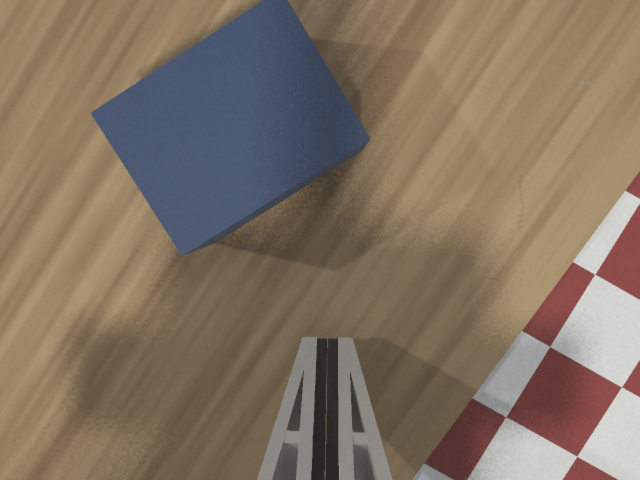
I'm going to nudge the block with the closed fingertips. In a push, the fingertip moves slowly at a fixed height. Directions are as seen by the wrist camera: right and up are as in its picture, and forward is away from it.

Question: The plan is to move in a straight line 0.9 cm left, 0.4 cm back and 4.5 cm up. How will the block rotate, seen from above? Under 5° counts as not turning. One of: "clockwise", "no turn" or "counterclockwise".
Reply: counterclockwise
